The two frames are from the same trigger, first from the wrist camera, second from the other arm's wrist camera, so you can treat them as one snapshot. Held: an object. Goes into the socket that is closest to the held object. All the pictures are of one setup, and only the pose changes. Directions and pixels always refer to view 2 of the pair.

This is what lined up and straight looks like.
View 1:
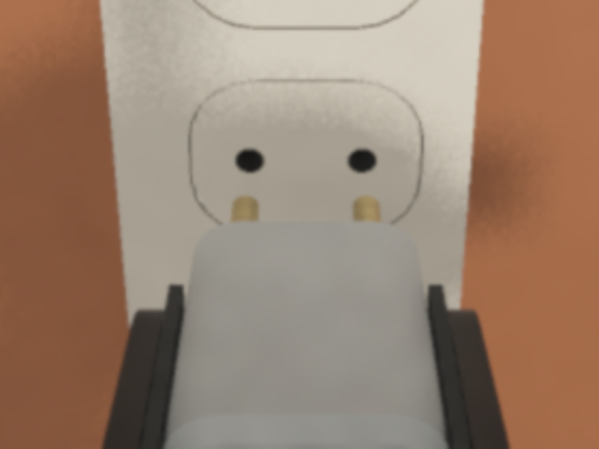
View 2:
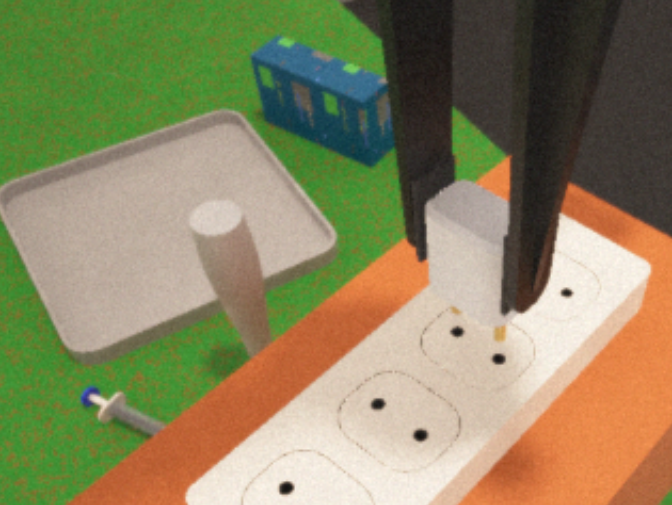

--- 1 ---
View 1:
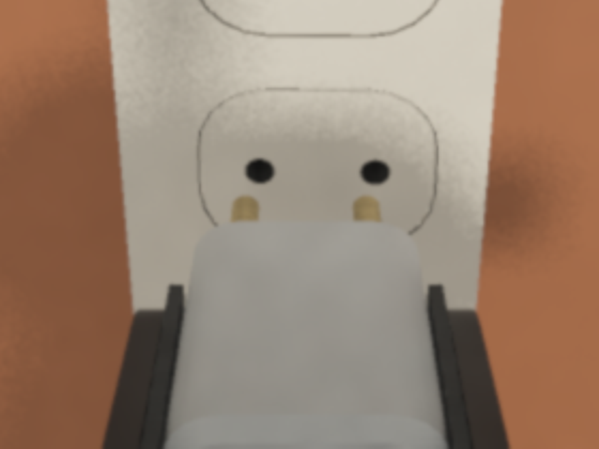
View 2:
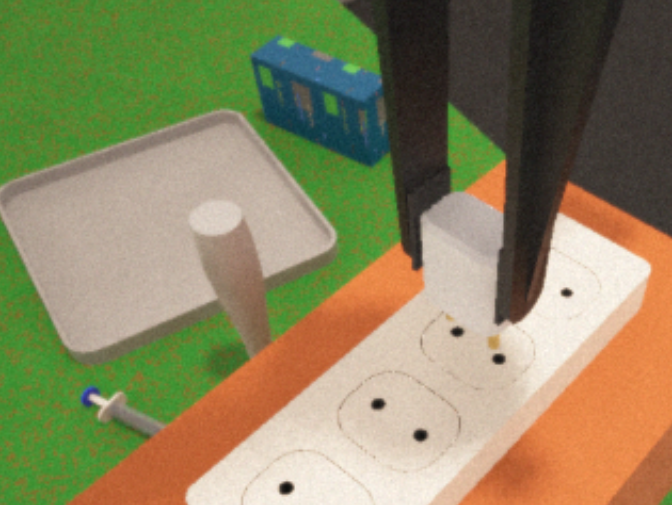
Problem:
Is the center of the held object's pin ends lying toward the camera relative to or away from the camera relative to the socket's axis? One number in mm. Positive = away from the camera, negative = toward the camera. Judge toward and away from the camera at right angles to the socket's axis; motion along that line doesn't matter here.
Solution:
0.4
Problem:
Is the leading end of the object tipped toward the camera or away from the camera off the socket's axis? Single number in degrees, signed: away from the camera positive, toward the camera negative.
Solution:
1
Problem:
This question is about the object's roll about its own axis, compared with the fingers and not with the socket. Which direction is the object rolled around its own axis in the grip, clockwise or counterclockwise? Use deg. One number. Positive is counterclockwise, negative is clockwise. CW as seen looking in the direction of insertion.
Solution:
0

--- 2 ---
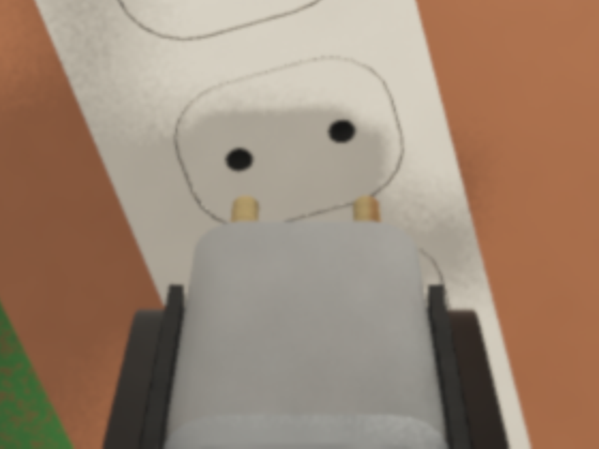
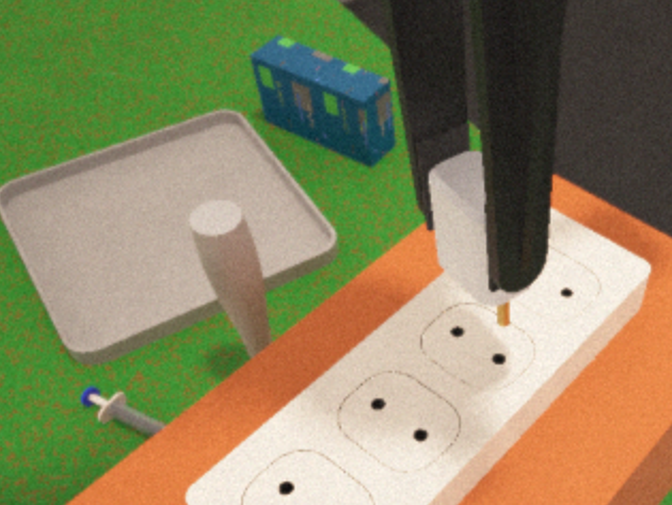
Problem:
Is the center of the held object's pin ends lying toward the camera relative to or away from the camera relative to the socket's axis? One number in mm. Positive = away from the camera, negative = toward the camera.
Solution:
0.5
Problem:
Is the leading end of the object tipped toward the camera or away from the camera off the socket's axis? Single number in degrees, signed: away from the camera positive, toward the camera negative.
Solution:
-3
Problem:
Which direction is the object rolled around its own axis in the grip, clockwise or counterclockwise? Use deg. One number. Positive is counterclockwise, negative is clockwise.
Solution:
0

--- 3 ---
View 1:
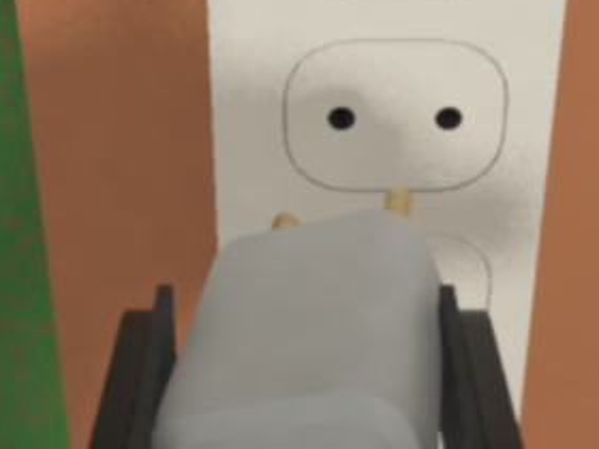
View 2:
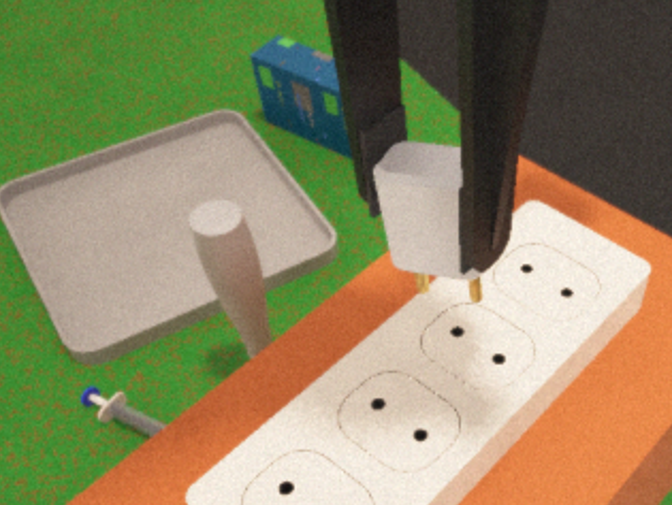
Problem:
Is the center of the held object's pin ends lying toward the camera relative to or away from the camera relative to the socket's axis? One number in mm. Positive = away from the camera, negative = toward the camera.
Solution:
4.4
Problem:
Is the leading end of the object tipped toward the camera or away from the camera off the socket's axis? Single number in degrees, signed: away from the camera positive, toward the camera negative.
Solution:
-7
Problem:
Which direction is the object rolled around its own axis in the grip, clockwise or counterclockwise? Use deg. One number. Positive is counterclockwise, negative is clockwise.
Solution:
21
